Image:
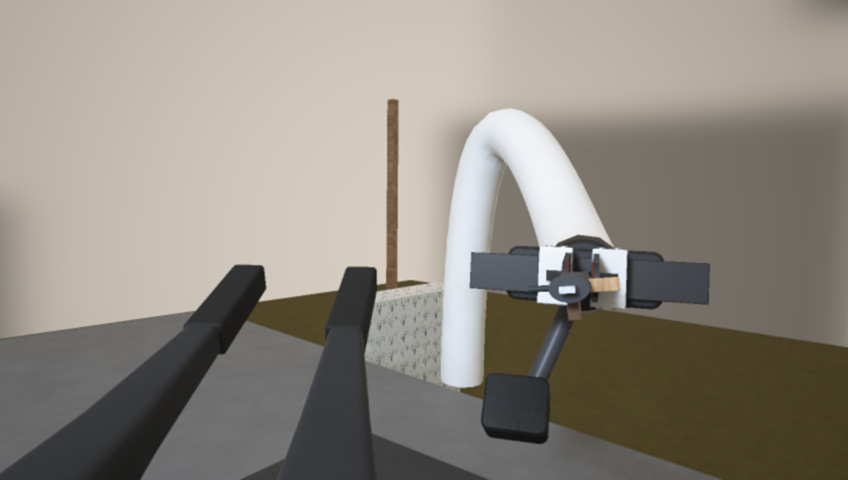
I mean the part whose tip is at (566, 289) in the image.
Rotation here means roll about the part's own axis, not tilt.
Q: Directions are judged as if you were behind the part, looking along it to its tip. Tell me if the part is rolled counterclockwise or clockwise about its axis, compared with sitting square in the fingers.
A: clockwise
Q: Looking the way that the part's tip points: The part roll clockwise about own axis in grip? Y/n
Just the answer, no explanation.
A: yes
